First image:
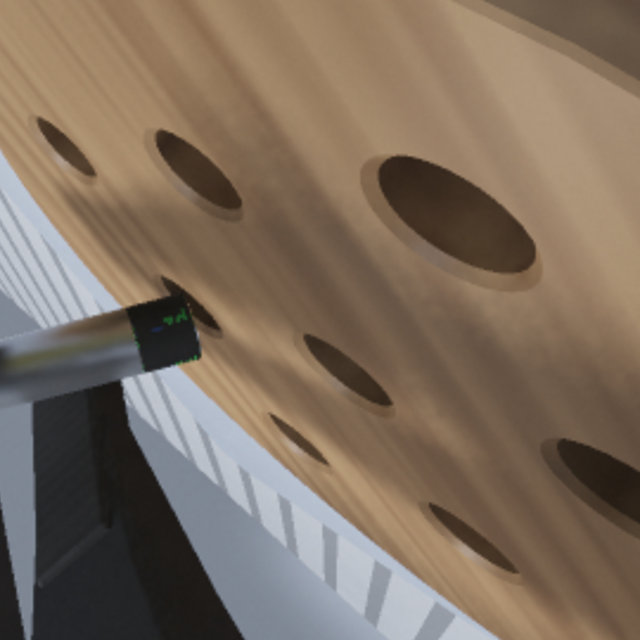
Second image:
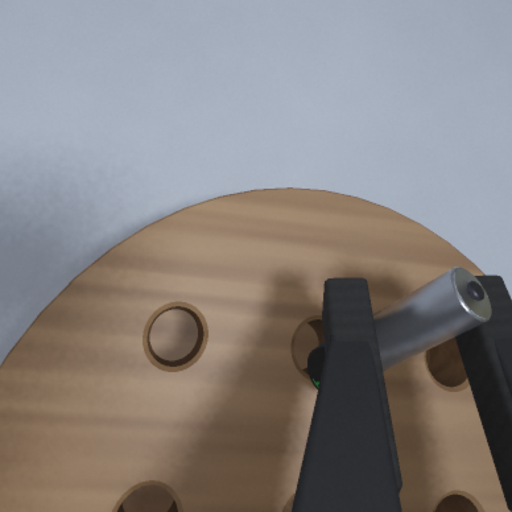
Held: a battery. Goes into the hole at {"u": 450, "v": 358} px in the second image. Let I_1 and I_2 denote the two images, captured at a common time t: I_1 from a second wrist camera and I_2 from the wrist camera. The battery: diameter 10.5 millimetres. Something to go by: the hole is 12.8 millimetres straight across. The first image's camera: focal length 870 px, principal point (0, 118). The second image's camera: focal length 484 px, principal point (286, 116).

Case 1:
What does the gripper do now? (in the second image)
Tilt the battery's tail end 24° toward the bottom of the picture and 23° to the near side, pivoting on its tip. Shift the battery 7.4 mm toward the top of the picture and 34.0 mm to the far side. Then guide it straight in.
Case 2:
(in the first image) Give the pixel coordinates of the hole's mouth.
(62, 150)
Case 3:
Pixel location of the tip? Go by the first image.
(192, 325)
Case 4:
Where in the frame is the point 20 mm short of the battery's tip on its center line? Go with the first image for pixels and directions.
(69, 356)
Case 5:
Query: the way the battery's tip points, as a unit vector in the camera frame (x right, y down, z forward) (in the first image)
[0.96, -0.26, -0.05]
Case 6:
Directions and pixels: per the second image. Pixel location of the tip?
(323, 371)
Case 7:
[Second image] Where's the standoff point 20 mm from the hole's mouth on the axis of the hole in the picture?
(499, 364)
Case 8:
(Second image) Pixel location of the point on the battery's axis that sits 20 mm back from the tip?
(383, 339)
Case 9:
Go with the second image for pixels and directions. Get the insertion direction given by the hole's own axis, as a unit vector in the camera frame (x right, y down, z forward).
[-0.23, 0.39, 0.89]
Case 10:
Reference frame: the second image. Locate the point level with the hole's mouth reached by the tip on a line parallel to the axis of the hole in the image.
(320, 370)
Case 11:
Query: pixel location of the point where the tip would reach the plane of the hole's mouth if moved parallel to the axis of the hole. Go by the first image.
(203, 312)
